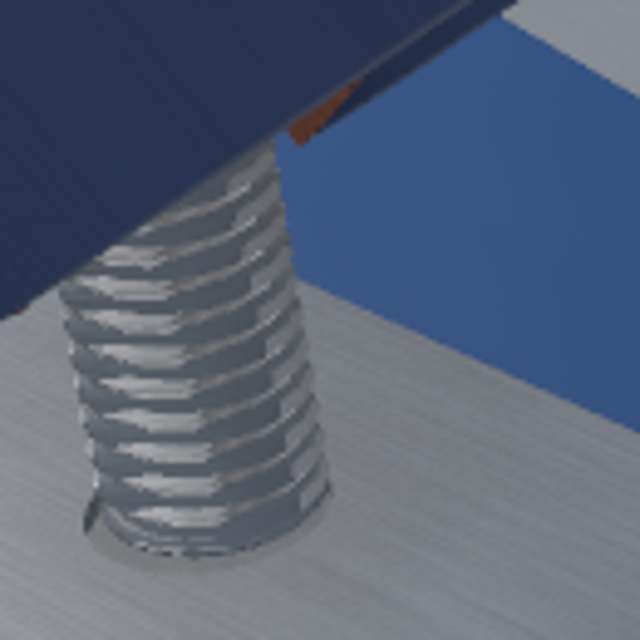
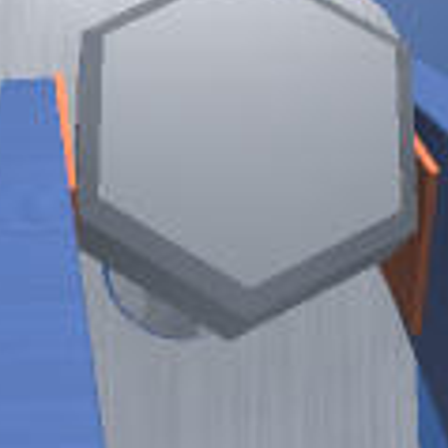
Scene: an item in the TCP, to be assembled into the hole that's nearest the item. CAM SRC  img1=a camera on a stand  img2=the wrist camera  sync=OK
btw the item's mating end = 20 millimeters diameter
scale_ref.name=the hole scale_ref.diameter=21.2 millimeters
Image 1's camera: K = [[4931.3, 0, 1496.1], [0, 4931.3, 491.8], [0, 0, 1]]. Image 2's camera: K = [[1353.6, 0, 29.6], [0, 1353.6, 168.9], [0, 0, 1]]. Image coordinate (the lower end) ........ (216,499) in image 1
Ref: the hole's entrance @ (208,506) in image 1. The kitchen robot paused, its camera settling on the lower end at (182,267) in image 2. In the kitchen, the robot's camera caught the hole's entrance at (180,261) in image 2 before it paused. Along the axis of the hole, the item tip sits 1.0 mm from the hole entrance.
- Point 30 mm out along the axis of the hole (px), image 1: (154,205)
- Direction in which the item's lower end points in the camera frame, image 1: [0.01, 0.84, 0.54]
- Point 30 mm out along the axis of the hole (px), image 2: (208,199)
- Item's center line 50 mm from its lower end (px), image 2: (236,150)
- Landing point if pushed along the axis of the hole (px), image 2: (181,269)
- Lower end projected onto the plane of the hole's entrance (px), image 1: (218,510)
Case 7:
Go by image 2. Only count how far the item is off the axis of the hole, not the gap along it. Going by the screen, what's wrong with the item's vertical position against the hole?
It's low
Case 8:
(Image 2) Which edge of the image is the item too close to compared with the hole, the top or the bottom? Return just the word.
bottom
